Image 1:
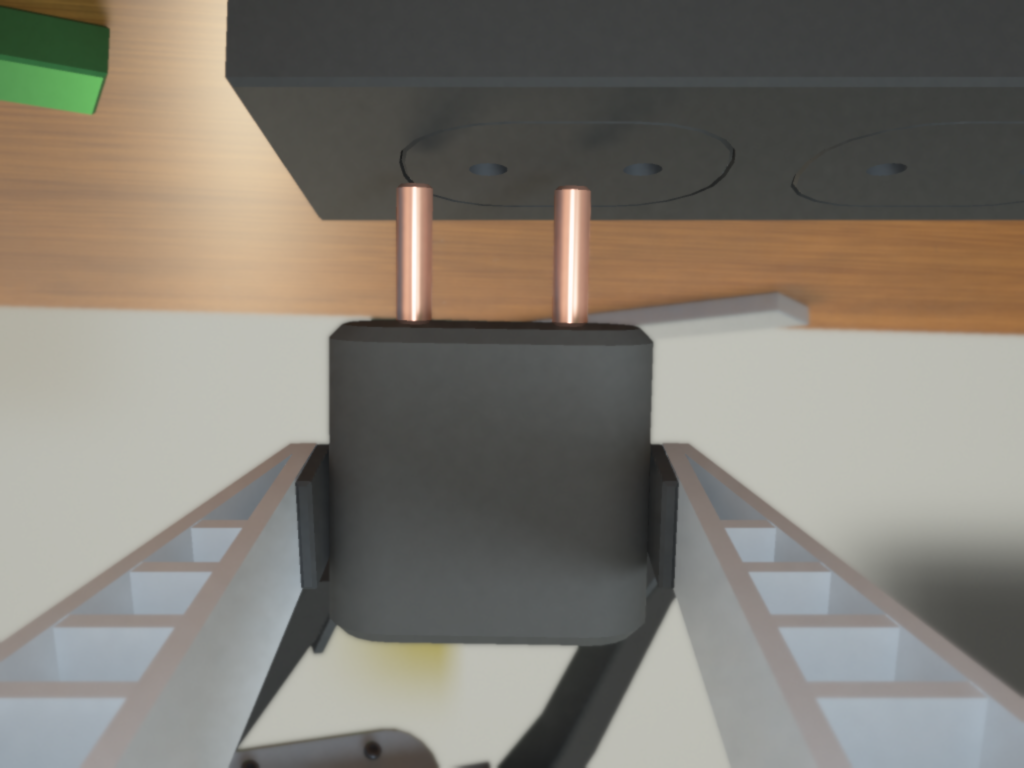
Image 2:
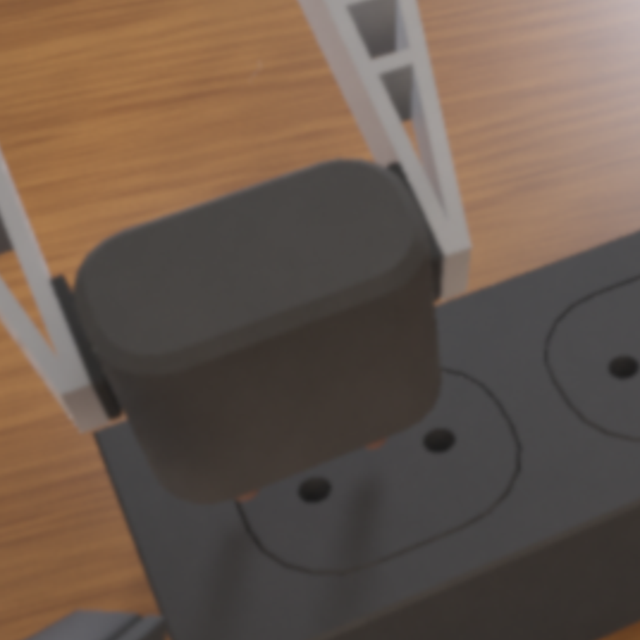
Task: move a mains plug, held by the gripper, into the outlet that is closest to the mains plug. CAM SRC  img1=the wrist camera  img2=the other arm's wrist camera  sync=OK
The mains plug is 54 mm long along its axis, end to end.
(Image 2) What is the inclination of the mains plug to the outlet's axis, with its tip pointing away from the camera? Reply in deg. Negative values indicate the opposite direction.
13.2

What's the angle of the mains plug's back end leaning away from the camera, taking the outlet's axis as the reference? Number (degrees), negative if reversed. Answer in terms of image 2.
-13.2

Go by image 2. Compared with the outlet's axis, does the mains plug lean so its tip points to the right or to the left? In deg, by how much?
1.1° left
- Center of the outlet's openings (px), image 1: (565, 169)
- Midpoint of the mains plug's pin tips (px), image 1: (493, 185)
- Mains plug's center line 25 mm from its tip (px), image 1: (490, 391)
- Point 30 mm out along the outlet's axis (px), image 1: (567, 412)
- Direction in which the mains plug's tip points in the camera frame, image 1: [0.02, -0.99, -0.11]
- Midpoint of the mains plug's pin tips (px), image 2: (309, 462)
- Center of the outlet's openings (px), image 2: (377, 464)
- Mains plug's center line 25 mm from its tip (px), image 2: (286, 378)
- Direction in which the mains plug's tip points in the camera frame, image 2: [-0.09, 0.47, 0.88]
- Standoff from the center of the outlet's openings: 2.9 mm
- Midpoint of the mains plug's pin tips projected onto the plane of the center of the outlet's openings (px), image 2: (312, 474)
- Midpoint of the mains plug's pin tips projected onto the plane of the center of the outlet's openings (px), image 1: (493, 162)

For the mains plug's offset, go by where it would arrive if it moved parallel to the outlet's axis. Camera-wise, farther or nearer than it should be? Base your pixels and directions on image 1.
Nearer

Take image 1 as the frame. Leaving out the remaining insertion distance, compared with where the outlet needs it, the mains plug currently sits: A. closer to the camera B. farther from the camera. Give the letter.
A
